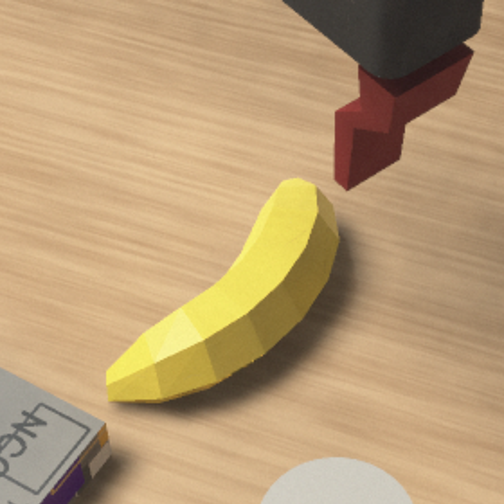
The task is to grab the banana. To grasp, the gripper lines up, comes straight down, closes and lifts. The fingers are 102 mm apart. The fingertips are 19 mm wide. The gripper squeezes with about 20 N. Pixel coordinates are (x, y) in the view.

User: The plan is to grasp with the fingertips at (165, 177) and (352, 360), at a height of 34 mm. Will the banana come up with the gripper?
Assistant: No.
